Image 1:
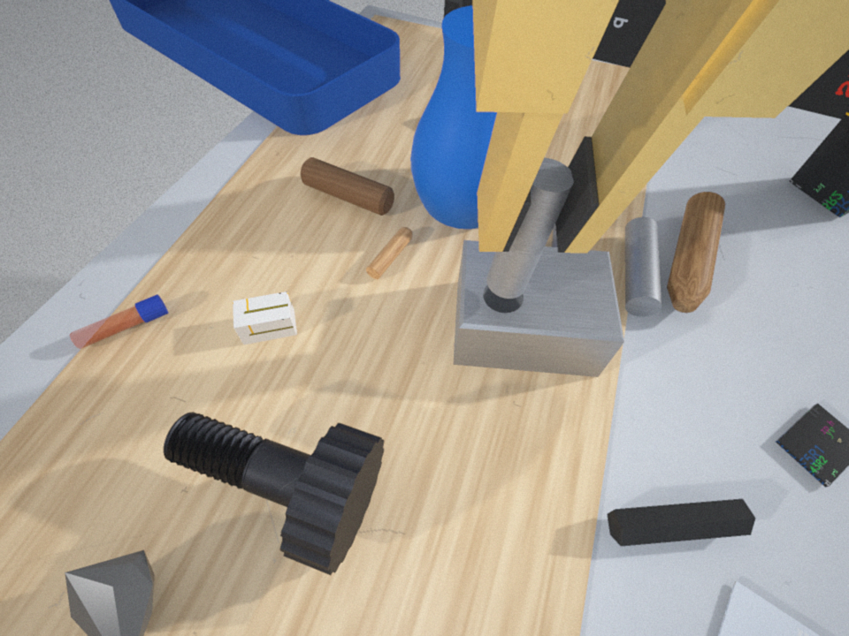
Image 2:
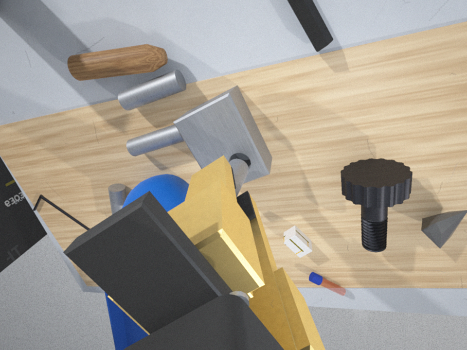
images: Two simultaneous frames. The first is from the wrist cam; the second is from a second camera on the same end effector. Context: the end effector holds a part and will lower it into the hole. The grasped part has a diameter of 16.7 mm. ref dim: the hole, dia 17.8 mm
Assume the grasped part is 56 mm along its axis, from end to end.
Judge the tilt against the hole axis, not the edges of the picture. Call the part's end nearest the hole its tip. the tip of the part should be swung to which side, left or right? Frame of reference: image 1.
right

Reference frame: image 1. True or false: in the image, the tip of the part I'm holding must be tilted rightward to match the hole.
True

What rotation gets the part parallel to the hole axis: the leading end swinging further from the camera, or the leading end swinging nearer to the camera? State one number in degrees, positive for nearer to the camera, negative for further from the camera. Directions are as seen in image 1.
-1.9
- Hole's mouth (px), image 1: (503, 296)
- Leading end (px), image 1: (506, 282)
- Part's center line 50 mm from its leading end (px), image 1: (542, 189)
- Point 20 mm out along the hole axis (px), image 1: (511, 266)
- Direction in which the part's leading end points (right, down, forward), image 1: [-0.10, 0.55, 0.83]
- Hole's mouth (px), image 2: (239, 163)
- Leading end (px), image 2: (237, 169)
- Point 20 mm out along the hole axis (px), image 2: (235, 175)
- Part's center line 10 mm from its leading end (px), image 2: (234, 174)
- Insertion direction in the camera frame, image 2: [0.19, -0.47, 0.86]
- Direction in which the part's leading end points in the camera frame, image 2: [0.23, -0.42, 0.88]
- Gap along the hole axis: 9.7 mm
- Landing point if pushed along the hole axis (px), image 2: (239, 163)
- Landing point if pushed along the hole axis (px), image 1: (502, 296)
